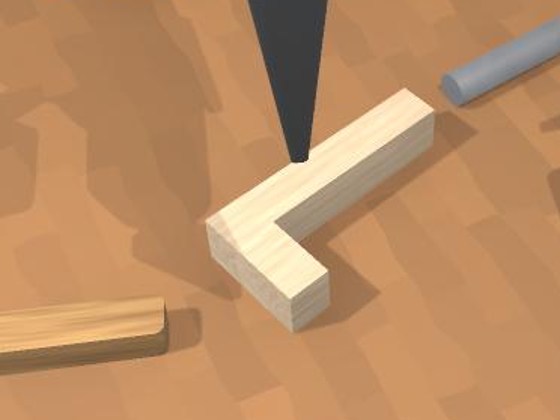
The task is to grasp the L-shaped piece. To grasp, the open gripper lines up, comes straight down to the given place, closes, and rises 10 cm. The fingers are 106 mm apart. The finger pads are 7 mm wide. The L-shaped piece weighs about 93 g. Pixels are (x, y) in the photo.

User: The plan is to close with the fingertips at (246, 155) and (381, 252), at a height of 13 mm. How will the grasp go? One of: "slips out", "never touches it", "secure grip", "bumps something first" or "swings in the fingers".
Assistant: secure grip
